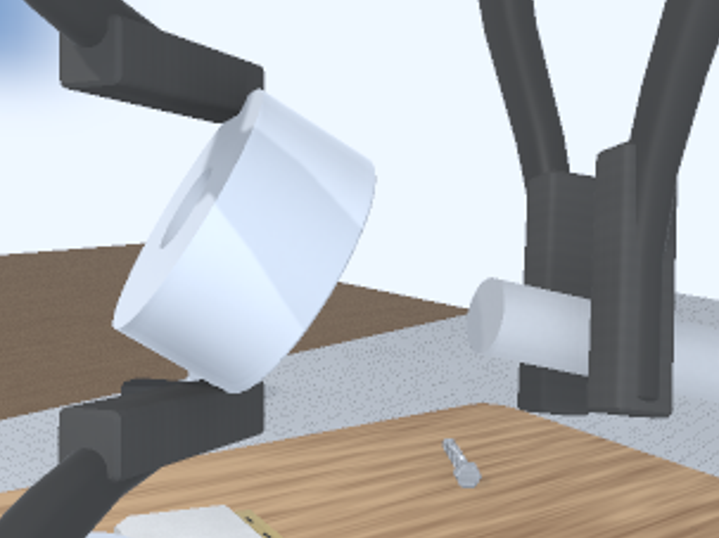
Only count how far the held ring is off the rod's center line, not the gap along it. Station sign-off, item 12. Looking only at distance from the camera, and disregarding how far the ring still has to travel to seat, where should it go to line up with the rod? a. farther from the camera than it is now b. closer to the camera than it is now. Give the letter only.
b
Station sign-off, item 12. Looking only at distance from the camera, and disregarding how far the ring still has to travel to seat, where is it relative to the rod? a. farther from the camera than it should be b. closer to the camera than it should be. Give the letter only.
a
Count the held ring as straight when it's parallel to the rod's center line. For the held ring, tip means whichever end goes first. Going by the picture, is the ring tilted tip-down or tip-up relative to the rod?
tip-down
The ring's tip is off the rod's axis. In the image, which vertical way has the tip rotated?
Down
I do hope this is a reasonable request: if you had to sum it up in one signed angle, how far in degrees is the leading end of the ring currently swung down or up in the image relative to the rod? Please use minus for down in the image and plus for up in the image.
-18.5°
